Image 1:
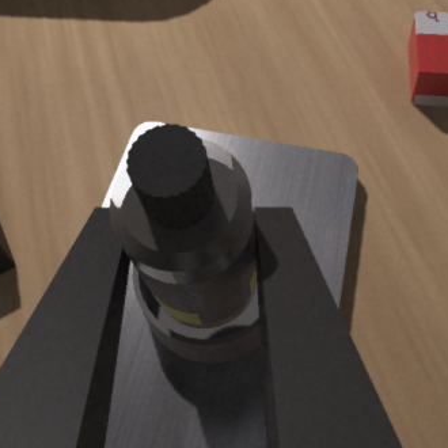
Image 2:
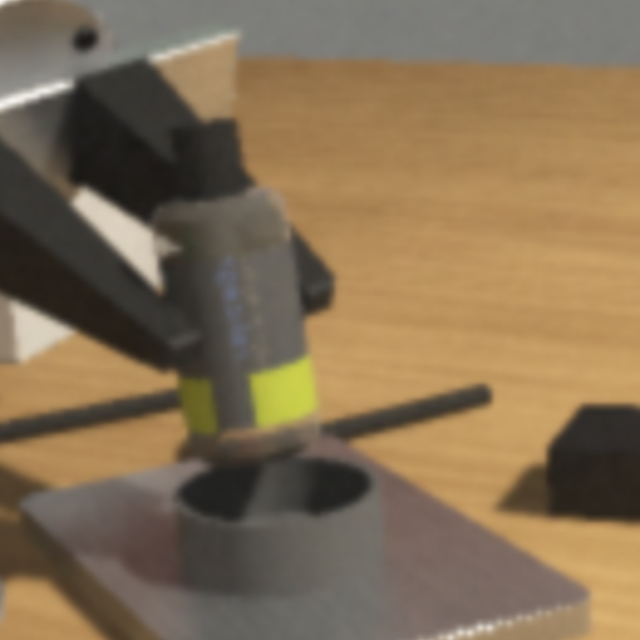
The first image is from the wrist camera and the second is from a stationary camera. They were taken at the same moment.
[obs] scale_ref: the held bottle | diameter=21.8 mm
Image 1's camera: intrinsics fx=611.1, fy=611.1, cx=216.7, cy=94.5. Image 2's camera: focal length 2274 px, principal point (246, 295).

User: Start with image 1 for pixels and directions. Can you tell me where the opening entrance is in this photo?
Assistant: (208, 266)

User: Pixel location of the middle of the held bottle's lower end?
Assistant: (206, 275)

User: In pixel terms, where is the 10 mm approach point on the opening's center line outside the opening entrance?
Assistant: (204, 245)

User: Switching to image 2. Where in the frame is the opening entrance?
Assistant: (276, 488)

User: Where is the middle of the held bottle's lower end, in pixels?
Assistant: (257, 452)

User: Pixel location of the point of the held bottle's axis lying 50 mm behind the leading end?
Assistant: (207, 150)

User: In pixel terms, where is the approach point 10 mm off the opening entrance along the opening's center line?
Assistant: (271, 430)

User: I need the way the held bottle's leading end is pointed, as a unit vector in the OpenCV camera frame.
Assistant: [0.16, 0.98, 0.15]

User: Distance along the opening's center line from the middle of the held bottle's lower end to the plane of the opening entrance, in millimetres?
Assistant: 5.2 mm

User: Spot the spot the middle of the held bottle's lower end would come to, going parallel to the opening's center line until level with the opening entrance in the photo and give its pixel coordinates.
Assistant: (259, 483)

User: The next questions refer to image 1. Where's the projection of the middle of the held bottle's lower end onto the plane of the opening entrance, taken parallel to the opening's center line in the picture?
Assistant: (208, 285)

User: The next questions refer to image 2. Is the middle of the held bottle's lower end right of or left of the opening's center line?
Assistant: Left

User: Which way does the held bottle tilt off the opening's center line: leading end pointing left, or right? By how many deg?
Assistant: Right, 4°

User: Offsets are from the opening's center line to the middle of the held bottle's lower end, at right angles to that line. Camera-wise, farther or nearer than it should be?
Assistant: Farther

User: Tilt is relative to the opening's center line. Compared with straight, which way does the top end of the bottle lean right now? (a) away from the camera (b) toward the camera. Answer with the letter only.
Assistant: a
